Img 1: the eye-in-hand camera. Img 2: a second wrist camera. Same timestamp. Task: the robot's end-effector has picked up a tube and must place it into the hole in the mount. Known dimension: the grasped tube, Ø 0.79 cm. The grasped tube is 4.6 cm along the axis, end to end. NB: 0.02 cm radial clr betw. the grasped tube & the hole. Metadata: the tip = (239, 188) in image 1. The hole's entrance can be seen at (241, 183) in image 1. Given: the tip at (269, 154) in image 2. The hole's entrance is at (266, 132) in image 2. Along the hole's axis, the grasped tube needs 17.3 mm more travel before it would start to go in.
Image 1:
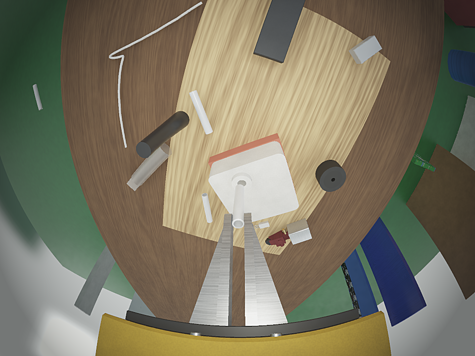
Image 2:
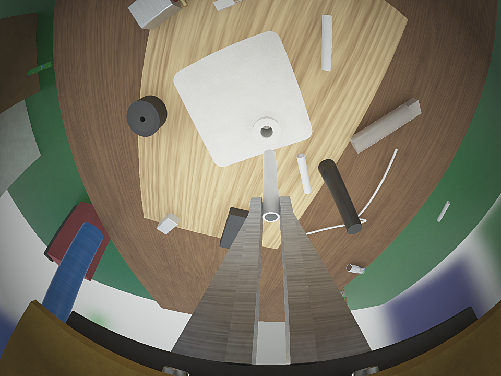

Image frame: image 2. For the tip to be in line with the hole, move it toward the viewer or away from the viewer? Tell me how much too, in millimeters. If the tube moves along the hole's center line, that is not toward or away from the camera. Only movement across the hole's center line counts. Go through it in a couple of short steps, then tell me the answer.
Image 2: tip at (269, 154), hole at (266, 132)
Image 1: tip at (239, 188), hole at (241, 183)
Let g be the gap along the axis, d the offset away from image 2's camera, and s the offset to the right in image 2
s ≈ 1.2 mm
In image 2 it looks 14.0 mm out along the axis: 0.3 g + 0.95 d - 0.01 s = 14.0
In image 1 it looks 3.9 mm out along the axis: 0.63 g - 0.77 d + 0.05 s = 3.9
Solving: g = 17.4 mm, d = 9.3 mm
=> toward, 9.3 mm

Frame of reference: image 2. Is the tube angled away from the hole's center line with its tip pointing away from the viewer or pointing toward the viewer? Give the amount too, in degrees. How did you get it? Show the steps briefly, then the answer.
If it were straight, the tube would be seen about 24° from end-on
It's seen about 36° from end-on
Its back end leans 36 - 24 = 12° away from the viewer, so its tip points toward the viewer
=> toward, 12°
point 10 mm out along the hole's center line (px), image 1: (241, 190)
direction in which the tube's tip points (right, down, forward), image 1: [0.02, -0.43, 0.90]
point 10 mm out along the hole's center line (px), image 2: (266, 136)
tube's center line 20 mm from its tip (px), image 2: (270, 176)
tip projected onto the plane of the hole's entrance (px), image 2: (268, 144)
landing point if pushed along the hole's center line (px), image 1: (239, 176)
